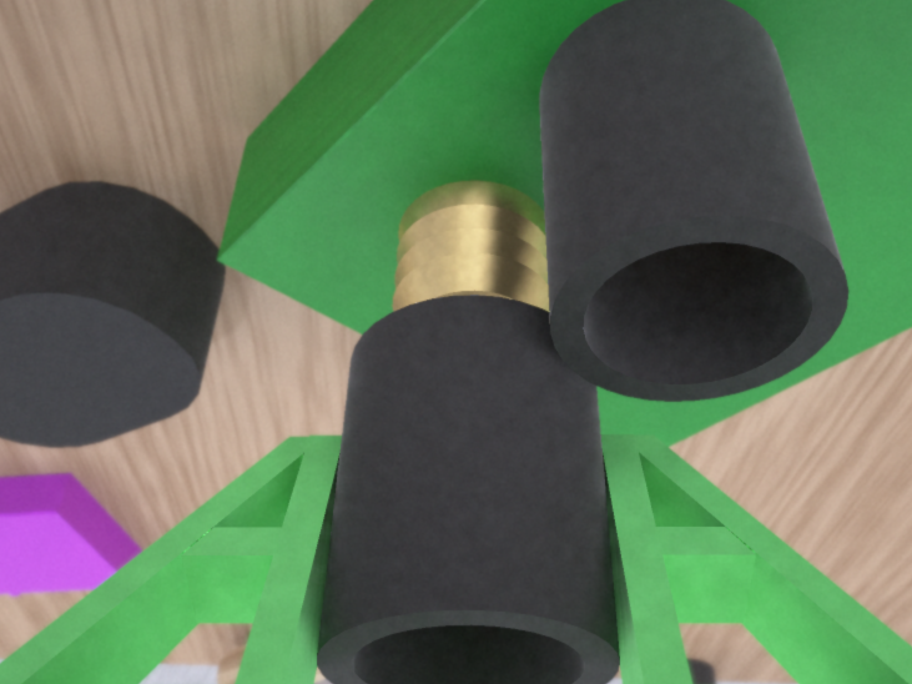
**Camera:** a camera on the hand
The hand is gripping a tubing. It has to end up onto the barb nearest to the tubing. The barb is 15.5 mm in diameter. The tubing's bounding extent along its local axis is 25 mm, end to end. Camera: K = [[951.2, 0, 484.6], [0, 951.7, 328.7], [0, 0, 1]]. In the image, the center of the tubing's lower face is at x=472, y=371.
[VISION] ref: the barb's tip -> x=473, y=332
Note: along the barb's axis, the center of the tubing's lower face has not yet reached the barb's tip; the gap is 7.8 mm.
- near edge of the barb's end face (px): x=474, y=290
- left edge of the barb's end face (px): x=408, y=331
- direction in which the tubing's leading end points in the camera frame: [0.00, -0.78, 0.62]
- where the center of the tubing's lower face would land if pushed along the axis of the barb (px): x=473, y=301
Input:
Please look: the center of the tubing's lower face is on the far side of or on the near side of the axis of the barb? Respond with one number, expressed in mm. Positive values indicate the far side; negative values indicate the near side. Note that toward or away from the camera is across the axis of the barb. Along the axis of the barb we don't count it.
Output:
-5
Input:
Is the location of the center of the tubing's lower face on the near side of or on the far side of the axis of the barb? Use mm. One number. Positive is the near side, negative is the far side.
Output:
+5
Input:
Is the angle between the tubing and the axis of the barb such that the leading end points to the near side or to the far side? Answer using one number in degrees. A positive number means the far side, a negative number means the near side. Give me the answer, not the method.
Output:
0.0
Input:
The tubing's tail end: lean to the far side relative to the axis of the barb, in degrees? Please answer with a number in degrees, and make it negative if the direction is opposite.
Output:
0.0
